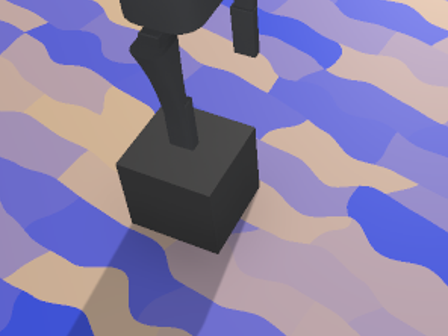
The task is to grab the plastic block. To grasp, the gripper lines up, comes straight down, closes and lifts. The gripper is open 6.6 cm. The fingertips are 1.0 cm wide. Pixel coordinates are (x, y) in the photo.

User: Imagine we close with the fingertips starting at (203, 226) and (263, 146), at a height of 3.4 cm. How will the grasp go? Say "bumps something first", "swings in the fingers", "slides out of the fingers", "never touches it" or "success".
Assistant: success
